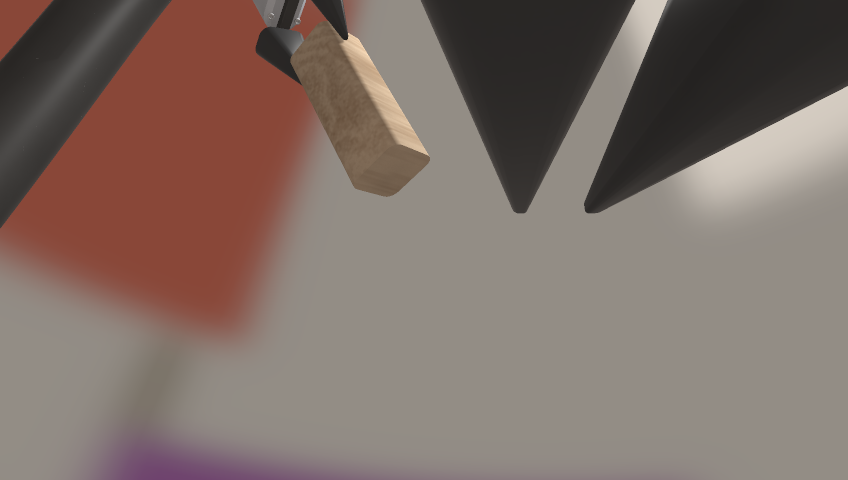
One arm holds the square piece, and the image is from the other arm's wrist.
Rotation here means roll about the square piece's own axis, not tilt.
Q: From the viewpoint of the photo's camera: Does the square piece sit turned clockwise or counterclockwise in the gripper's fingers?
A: Clockwise
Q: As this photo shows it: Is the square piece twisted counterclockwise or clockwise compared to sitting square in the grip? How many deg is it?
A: 18° clockwise
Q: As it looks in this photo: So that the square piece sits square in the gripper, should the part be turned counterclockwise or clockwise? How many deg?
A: 18° counterclockwise
